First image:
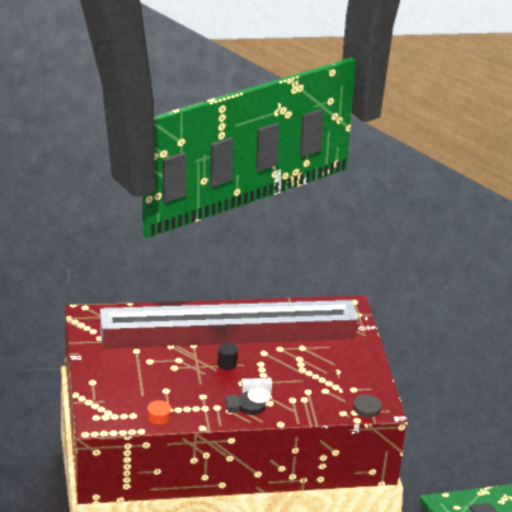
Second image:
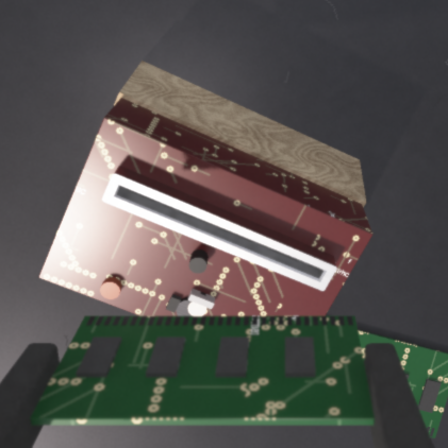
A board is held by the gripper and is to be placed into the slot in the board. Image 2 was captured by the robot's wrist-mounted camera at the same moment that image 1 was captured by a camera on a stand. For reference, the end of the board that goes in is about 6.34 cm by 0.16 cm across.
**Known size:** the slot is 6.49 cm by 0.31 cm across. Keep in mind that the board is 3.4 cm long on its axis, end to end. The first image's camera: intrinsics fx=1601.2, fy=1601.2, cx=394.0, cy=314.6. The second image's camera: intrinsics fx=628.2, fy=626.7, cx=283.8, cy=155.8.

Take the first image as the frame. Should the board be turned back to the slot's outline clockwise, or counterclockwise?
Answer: clockwise
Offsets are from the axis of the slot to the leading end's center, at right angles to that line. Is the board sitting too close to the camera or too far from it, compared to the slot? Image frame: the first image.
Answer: Too close
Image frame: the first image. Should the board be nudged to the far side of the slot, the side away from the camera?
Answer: Yes
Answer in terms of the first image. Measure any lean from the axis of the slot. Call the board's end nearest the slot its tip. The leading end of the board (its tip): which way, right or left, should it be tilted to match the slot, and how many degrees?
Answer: Left, 2°
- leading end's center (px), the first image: [249, 201]
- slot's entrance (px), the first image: [230, 314]
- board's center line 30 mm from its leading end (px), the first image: [252, 102]
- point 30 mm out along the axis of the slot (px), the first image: [237, 224]
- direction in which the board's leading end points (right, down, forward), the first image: [-0.08, 0.79, 0.61]
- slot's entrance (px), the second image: [222, 234]
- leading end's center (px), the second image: [220, 318]
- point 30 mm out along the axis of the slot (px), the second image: [216, 289]
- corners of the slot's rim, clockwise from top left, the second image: [119, 186], [324, 271], [319, 280], [115, 195]
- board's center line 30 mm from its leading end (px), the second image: [204, 407]
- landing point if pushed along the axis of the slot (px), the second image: [228, 242]
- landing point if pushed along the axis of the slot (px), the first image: [240, 317]
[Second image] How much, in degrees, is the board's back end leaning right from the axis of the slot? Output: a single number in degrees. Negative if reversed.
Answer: -2
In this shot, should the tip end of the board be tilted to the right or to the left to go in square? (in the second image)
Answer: It should be tilted to the left.
